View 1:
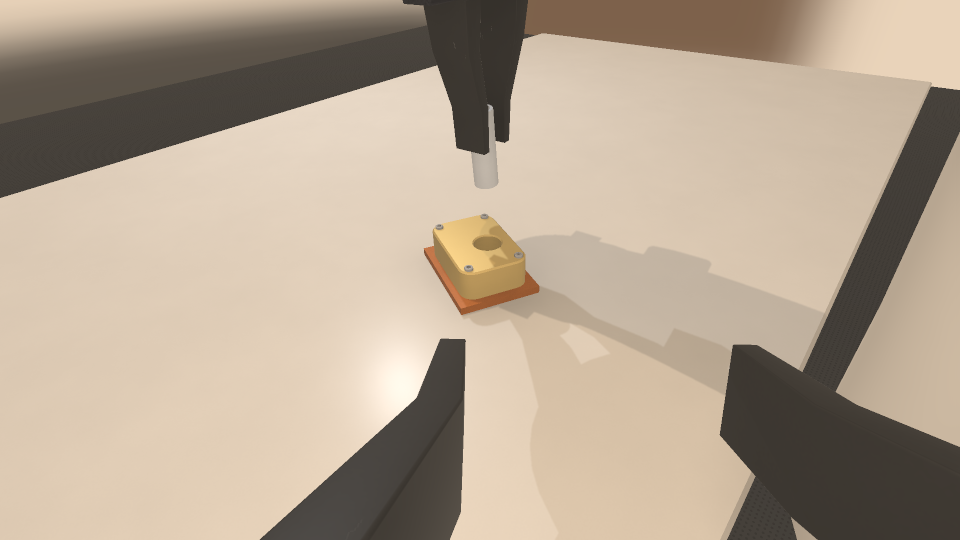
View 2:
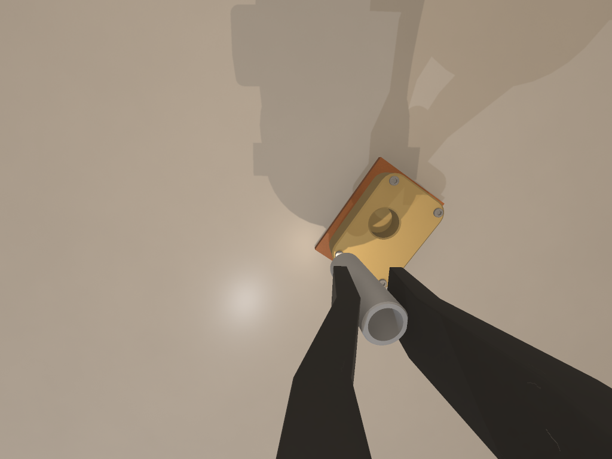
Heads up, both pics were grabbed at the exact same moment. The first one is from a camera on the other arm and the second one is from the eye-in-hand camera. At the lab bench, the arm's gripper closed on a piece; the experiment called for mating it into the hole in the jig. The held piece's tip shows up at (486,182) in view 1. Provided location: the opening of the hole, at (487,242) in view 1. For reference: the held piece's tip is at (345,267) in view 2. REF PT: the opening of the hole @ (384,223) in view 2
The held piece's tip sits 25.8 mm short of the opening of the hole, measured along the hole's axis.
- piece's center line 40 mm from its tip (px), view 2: (374,309)
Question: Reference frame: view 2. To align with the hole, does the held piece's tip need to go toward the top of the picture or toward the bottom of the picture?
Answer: up
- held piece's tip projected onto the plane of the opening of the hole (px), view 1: (487,217)
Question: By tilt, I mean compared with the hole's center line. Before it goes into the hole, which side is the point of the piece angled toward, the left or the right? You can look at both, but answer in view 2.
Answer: It's angled toward the left.
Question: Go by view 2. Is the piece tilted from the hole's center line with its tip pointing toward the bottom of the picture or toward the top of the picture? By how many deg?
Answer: 0 degrees
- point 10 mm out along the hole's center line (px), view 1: (487,228)
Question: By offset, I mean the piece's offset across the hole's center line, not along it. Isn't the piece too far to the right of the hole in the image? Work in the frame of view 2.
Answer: No
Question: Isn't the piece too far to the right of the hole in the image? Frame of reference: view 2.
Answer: No
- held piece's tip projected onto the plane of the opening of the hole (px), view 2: (338,251)
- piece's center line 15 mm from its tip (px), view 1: (484,161)
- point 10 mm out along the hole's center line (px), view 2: (390,227)
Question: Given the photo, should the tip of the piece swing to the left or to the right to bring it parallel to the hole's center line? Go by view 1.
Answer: left
